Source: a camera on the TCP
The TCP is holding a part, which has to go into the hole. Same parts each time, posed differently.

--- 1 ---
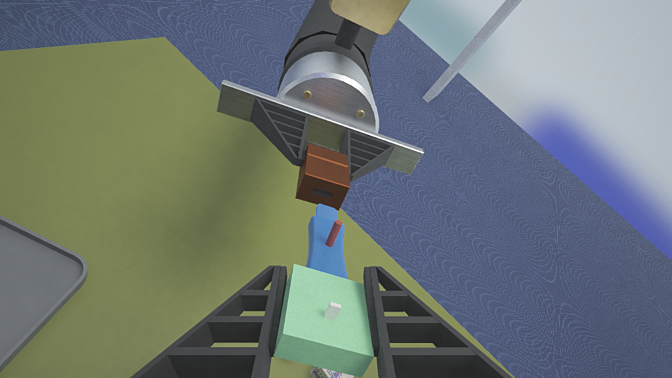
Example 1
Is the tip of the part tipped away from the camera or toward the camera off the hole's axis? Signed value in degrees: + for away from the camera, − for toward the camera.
+11
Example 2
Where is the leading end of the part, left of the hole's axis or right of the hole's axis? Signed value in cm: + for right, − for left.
+0.19
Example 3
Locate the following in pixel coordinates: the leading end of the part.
(326, 207)
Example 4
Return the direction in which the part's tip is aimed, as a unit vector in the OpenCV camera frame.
[-0.02, -0.41, 0.91]

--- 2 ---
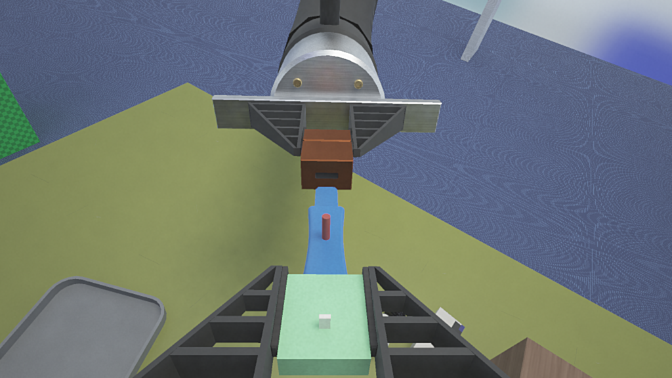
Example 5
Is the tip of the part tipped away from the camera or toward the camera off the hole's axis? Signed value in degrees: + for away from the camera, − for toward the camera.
0
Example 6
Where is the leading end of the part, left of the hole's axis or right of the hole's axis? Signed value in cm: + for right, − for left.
0.00
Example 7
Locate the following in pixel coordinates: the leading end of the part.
(326, 188)
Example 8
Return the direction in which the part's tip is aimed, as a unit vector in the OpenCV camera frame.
[-0.02, -0.57, 0.82]

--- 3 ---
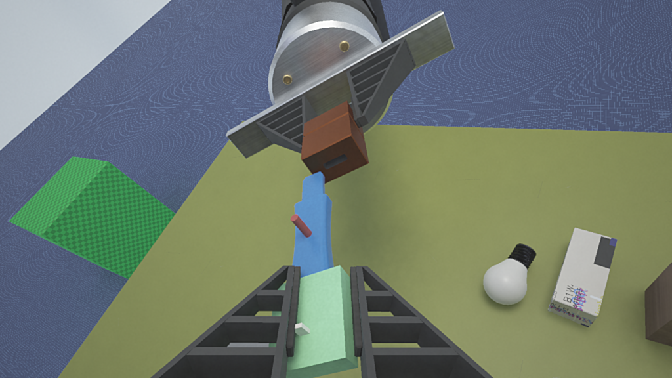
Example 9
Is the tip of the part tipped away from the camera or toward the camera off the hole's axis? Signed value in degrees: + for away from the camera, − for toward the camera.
-4
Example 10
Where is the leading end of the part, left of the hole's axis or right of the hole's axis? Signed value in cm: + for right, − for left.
-0.83
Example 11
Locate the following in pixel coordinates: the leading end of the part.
(313, 175)
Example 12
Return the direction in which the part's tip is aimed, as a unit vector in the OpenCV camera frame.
[-0.04, -0.68, 0.74]

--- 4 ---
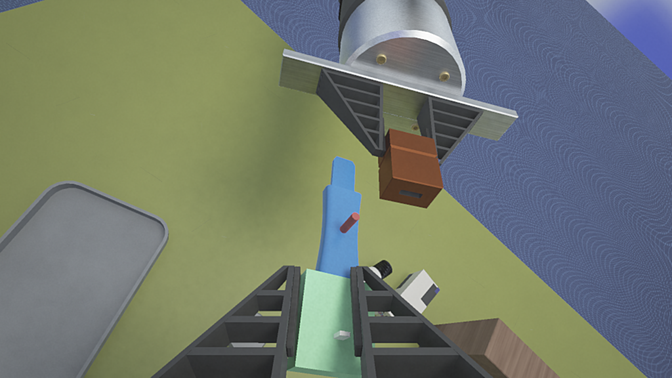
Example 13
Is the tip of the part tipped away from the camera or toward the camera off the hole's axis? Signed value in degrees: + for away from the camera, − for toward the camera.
-2
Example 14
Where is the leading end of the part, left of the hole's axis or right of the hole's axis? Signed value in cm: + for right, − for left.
-2.53
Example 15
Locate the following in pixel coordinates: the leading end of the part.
(344, 159)
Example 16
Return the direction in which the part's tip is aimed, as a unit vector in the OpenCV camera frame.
[0.06, -0.79, 0.61]

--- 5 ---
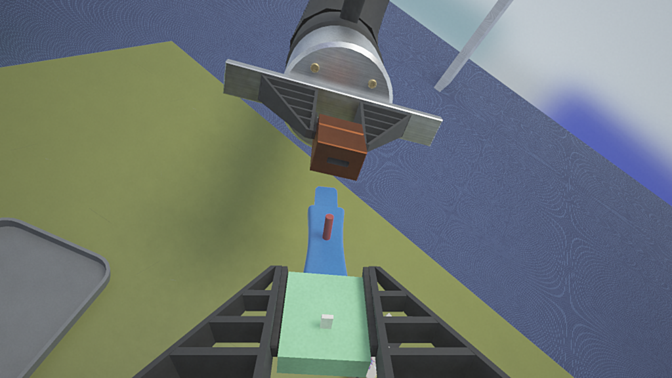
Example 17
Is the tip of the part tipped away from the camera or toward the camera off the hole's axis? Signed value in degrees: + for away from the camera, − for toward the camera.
0
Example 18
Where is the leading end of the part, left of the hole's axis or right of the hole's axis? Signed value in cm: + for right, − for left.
-0.50
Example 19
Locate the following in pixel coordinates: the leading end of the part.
(326, 188)
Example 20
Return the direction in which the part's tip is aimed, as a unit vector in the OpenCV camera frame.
[-0.02, -0.57, 0.82]

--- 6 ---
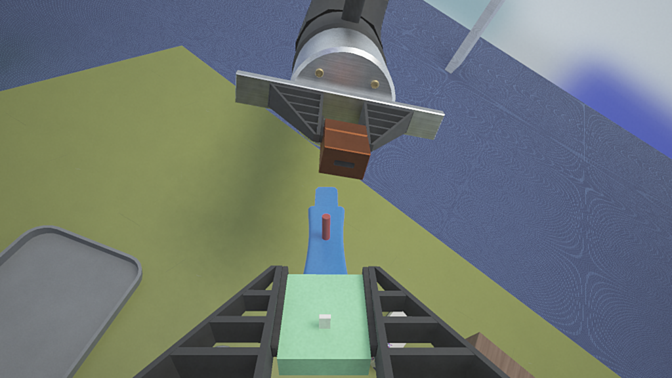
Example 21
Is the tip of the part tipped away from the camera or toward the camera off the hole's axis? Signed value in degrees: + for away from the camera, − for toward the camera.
+2
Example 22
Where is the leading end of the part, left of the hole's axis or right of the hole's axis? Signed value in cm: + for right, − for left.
-0.78
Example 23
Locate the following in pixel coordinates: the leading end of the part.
(326, 188)
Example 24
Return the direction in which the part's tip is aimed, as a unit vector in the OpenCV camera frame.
[-0.02, -0.57, 0.82]
